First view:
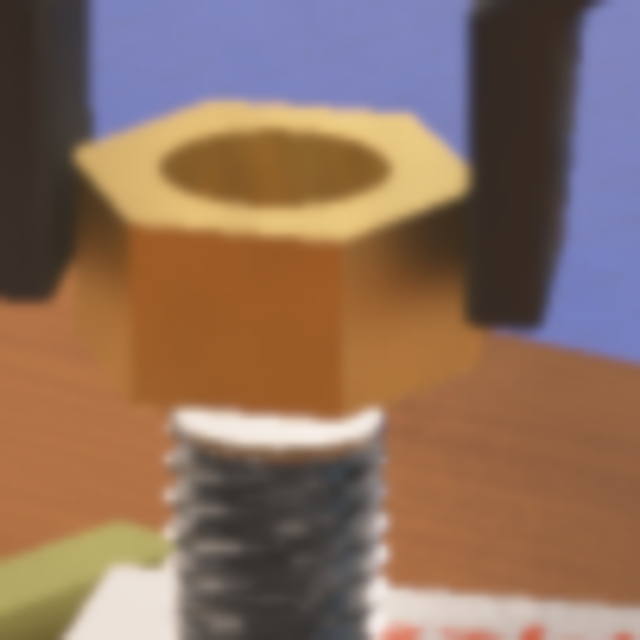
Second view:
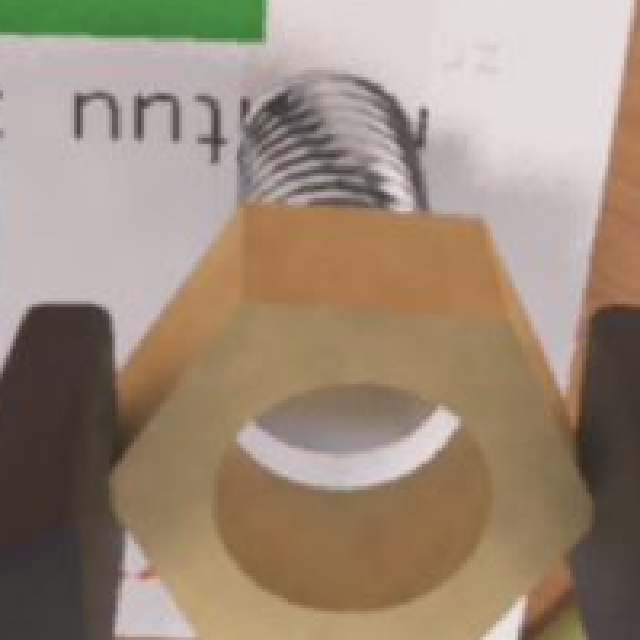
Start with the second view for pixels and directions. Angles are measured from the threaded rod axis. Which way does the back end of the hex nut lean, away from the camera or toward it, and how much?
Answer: Toward the camera, 5 degrees.
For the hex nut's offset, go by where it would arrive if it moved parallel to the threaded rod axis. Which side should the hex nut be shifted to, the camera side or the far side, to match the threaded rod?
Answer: The far side, 4 mm.
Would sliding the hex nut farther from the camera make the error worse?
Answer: No
